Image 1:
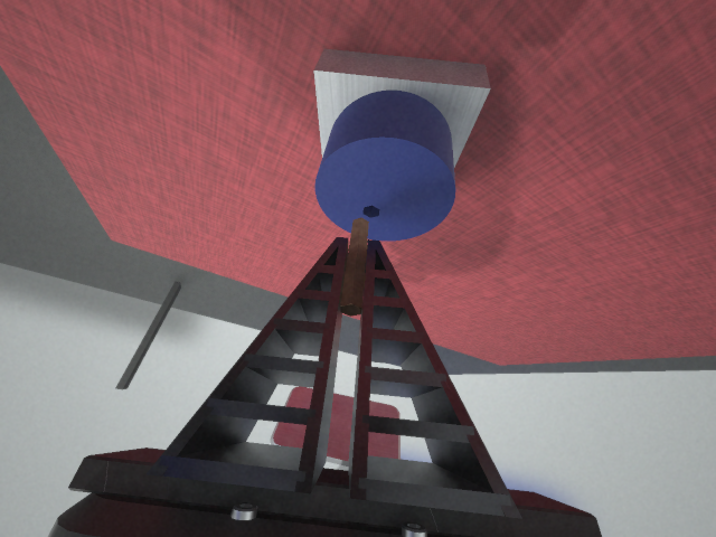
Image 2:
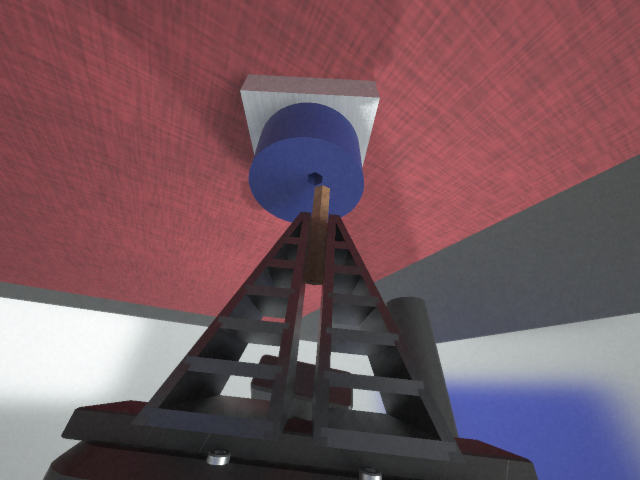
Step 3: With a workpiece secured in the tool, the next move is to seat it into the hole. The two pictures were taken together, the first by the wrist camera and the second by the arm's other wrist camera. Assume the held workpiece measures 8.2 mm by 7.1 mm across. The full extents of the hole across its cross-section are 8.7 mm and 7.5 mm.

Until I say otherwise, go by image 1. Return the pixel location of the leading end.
(360, 224)
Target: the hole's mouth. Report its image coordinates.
(371, 211)
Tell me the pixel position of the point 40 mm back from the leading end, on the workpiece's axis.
(352, 299)
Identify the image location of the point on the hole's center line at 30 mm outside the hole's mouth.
(362, 267)
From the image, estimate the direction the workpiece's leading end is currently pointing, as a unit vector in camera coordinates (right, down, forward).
[0.09, -0.75, 0.65]
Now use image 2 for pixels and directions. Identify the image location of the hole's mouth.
(314, 179)
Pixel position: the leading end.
(322, 190)
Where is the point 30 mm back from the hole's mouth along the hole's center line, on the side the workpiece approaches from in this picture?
(312, 227)
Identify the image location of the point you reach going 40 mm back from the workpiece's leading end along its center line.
(314, 272)
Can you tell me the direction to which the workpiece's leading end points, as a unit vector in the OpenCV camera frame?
[0.09, -0.91, 0.40]
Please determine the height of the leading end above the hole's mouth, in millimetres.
7.8 mm
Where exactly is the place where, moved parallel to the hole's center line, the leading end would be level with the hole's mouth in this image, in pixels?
(322, 179)
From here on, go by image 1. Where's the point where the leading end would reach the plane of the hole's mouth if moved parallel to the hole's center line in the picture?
(362, 211)
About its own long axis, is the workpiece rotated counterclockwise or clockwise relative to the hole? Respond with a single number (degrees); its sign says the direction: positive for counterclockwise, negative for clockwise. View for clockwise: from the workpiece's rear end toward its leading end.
0
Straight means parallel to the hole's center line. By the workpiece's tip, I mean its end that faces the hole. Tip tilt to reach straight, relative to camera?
11° toward the camera.
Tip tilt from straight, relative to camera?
11° away from the camera.
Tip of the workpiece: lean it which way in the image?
Right
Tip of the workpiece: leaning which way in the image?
Left
